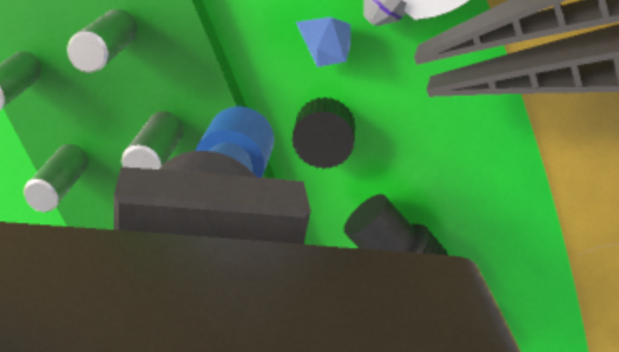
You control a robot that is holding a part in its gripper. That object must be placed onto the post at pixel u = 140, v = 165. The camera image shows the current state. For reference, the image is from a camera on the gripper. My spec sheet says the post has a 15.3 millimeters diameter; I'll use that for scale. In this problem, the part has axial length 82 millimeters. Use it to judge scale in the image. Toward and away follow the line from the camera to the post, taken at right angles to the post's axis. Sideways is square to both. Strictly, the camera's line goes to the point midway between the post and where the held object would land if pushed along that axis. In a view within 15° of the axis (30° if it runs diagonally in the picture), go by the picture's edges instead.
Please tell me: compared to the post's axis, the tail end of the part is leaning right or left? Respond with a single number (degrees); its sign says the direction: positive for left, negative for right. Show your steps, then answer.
Leading end at [241, 137]
20 mm back along its center line: [228, 165]
If it were straight, that would be at [229, 165]
The difference has a component of 1.3 px left
At about 3.48 px/mm, that's 1.3 / 3.48 = 0.4 mm
Its tail end leans asin(0.4 / 20) = 1° that way, so its leading end points right
=> 1
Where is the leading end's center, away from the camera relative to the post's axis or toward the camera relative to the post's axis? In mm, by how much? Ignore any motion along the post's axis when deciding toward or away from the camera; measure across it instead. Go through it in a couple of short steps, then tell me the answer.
Leading end at [241, 137], post at [140, 165]
Gap along the axis ≈ 17.6 mm
Pushed straight on, it lands at [250, 116]
Its miss has a component of 97.1 px toward the camera
Scale that way ≈ 2.52 px/mm
Offset = 97.1 / 2.52 = 38.5 mm
=> 38.5 mm toward
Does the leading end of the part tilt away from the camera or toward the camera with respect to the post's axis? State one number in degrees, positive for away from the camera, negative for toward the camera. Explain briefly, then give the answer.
Leading end at [241, 137]
20 mm back along its center line: [228, 165]
If it were straight, that would be at [229, 165]
The difference has a component of 0.9 px away from the camera
At about 3.07 px/mm, that's 0.9 / 3.07 = 0.3 mm
Its tail end leans asin(0.3 / 20) = 1° that way, so its leading end points toward the camera
=> -1
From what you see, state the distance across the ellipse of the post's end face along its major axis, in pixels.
36
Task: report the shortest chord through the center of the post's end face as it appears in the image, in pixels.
30
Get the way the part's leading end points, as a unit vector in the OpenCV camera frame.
[0.24, -0.54, 0.80]
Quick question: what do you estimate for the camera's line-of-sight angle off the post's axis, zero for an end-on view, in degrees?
32
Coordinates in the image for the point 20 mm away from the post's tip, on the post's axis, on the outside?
[122, 191]
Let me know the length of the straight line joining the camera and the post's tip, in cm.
24.0 cm
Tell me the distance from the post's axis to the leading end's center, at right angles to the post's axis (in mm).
45.9
